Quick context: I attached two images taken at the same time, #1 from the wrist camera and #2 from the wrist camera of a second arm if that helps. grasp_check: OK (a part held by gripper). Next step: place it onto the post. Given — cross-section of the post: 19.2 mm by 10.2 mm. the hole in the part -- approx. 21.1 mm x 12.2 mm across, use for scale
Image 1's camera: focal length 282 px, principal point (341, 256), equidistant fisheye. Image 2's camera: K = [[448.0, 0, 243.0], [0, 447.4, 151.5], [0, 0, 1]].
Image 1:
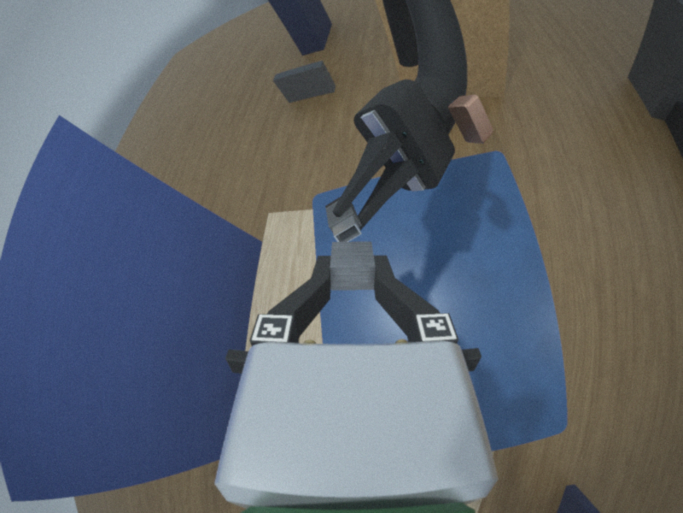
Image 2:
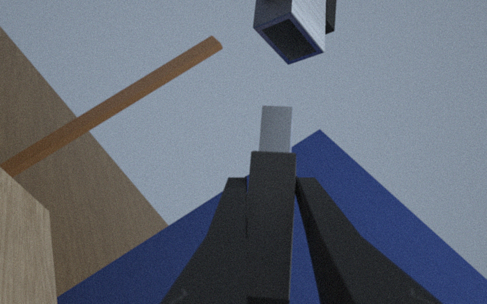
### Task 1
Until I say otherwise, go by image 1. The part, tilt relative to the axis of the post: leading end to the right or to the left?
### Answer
Right
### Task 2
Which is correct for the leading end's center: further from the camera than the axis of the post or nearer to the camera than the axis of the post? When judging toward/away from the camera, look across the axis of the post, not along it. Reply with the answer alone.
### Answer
Nearer
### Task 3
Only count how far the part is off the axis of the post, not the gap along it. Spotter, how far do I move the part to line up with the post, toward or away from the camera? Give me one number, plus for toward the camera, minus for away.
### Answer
-2.2 mm
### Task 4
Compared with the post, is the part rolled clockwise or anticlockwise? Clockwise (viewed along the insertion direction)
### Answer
Clockwise
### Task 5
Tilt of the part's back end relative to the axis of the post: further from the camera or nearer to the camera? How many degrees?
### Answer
2° further
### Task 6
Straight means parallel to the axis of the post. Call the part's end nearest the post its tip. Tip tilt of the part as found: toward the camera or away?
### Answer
As found, the tip is tilted 2° toward the camera.
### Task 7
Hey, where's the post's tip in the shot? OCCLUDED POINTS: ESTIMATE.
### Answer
(347, 235)
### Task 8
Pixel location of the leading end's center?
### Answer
(351, 252)
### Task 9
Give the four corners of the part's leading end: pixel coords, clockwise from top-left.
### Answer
(332, 241), (371, 241), (370, 262), (332, 262)
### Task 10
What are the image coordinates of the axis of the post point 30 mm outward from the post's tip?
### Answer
(353, 253)
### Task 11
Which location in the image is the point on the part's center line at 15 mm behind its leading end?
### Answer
(352, 265)
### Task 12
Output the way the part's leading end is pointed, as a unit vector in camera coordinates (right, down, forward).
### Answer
[0.01, -0.55, 0.83]
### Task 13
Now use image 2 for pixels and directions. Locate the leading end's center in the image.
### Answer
(289, 41)
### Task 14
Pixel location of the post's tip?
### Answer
(278, 117)
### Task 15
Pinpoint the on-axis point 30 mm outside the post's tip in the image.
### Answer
(283, 44)
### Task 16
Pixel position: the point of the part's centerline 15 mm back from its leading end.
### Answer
(291, 11)
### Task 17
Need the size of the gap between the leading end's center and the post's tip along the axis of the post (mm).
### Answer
31.7
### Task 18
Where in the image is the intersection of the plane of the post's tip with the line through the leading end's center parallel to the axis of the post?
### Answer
(284, 117)
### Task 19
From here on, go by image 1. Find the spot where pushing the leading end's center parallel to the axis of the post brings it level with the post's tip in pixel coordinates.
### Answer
(346, 232)
